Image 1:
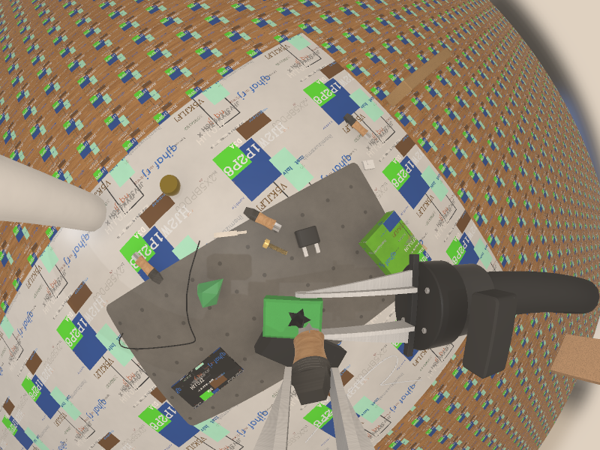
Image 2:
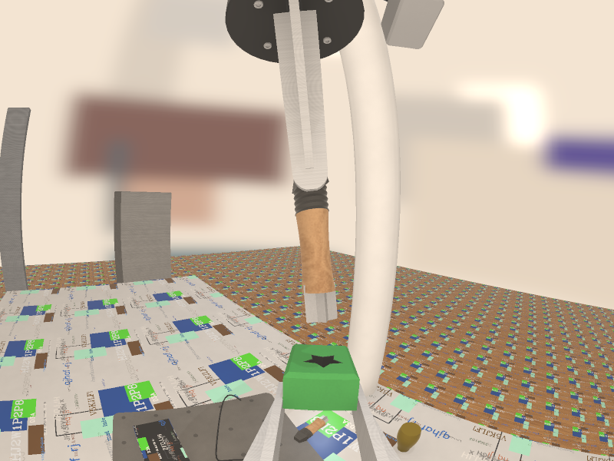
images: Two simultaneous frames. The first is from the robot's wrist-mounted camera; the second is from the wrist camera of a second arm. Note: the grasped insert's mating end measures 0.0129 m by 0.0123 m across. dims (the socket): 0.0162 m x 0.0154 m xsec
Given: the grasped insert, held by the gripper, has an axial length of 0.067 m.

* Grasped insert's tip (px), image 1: (308, 331)
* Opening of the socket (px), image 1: (298, 319)
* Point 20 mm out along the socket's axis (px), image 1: (298, 328)
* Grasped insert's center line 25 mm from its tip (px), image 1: (309, 350)
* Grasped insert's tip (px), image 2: (320, 320)
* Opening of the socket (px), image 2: (323, 360)
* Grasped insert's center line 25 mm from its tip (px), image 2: (315, 257)
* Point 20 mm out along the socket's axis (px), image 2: (325, 316)
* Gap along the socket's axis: 19.6 mm
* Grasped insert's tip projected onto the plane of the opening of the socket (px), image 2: (318, 365)
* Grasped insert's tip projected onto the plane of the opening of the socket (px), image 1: (307, 322)

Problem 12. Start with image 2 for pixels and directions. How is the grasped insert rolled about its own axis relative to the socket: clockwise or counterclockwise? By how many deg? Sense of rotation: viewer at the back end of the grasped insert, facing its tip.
18 degrees counterclockwise

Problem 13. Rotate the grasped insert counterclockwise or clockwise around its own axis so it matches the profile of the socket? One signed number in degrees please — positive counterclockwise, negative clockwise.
-18

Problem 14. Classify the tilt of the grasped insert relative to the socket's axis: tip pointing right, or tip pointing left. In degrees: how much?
7 degrees right

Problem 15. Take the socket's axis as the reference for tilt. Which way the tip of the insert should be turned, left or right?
It should be turned to the left.

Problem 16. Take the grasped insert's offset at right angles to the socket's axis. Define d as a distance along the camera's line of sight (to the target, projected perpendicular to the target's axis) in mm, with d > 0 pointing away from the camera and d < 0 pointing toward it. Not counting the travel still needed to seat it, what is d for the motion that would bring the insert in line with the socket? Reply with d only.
6.7

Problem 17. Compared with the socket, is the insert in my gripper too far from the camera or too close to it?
It's too close to the camera.

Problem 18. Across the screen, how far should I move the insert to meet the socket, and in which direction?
1.8 mm to the right

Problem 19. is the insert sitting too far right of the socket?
no
